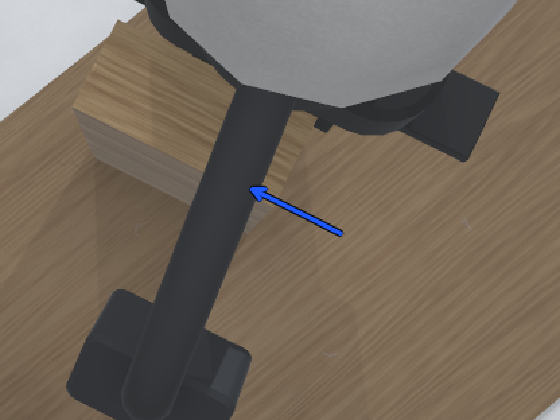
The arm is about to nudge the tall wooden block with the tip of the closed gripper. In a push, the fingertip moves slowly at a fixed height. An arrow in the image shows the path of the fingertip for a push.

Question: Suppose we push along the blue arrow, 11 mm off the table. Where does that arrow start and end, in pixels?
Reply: From (340, 233) to (252, 189)

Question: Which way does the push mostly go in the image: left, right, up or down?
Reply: left

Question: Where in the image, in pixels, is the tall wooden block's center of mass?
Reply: (190, 140)

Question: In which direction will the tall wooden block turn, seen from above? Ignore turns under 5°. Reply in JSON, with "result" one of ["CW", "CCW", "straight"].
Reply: {"result": "straight"}
